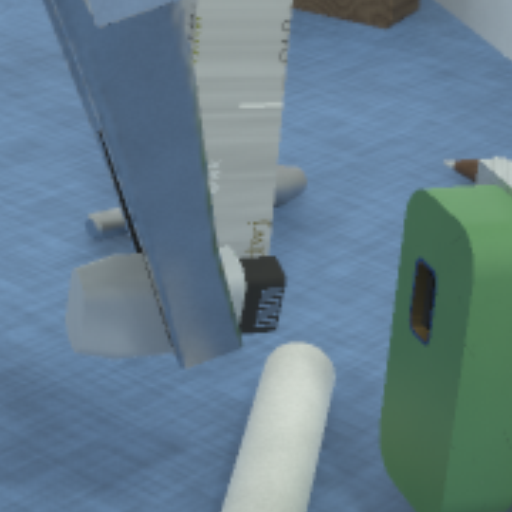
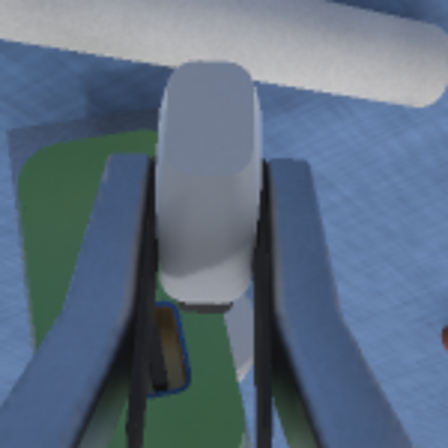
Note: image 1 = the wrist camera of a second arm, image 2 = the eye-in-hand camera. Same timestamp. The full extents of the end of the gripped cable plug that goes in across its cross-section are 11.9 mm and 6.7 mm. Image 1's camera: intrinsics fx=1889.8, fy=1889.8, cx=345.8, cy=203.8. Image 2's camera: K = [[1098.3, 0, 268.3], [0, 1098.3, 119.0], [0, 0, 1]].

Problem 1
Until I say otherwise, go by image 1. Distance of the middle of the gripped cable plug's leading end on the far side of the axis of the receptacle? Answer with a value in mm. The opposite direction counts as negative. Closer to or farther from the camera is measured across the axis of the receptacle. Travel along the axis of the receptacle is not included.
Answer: 5.9

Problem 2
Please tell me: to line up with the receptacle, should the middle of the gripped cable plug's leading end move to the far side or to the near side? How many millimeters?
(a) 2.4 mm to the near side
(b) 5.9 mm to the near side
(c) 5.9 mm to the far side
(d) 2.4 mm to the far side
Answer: b

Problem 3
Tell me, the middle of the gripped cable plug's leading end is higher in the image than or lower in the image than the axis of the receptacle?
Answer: Higher

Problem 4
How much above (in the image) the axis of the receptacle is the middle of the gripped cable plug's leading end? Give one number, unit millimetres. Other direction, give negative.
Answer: 3.3

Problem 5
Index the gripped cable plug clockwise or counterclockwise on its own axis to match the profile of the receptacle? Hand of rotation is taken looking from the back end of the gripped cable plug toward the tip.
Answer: Counterclockwise

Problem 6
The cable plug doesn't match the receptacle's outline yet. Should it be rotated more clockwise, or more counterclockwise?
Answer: It should be rotated more counterclockwise.

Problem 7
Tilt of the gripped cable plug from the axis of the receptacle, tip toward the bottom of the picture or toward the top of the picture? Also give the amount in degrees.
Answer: Up, 0.3°
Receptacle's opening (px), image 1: (422, 301)
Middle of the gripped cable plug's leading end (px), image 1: (275, 293)
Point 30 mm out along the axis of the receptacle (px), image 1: (250, 316)
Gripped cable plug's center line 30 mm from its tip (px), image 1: (95, 309)
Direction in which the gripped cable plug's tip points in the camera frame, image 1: [0.92, -0.06, 0.39]
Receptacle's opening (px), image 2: (155, 348)
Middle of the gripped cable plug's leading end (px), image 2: (206, 268)
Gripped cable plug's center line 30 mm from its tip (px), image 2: (209, 134)
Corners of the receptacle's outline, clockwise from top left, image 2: (122, 312), (172, 303), (188, 386), (136, 396)
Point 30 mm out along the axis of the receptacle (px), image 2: (149, 251)
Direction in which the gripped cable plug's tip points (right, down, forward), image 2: [-0.06, 0.55, 0.83]
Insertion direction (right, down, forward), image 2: [-0.06, 0.55, 0.83]
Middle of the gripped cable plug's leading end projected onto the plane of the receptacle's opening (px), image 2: (203, 341)
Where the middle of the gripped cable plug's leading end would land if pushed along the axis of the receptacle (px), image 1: (406, 282)

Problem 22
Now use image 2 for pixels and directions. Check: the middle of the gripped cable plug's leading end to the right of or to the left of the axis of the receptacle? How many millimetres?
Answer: Right, 6.7 mm

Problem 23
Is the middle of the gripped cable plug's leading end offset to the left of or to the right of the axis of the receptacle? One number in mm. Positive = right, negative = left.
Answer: 6.7
